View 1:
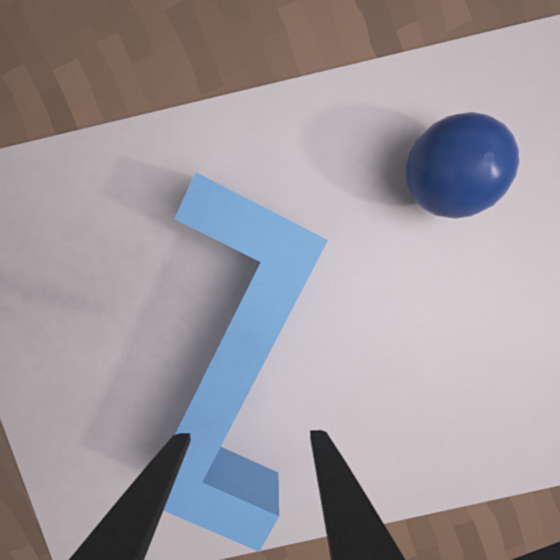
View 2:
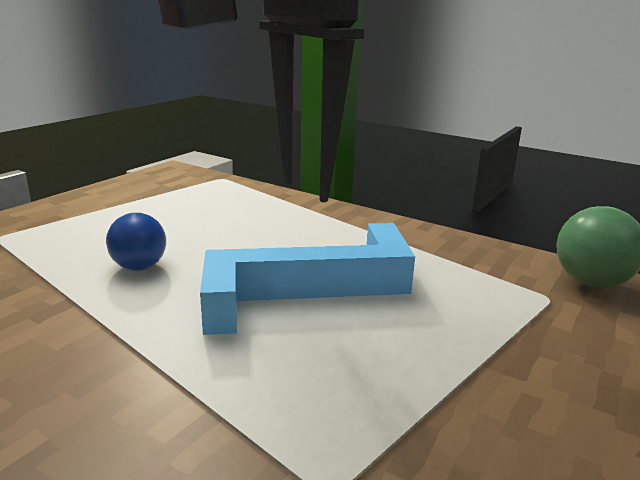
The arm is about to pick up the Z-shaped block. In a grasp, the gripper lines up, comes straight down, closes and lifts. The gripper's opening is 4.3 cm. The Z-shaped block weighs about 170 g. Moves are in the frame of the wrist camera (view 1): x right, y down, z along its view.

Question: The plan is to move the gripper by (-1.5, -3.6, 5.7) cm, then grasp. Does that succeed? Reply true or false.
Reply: false

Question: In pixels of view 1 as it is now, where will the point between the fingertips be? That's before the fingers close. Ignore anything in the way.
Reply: (230, 318)

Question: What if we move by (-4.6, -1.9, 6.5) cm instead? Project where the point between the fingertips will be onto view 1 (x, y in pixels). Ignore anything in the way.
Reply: (175, 349)

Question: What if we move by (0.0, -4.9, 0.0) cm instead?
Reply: (250, 299)

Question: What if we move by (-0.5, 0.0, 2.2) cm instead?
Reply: (243, 412)

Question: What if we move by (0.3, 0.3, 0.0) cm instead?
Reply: (259, 443)

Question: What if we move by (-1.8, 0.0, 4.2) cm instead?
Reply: (220, 397)

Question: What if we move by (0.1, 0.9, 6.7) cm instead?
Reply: (262, 398)

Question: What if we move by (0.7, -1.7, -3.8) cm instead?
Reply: (266, 436)
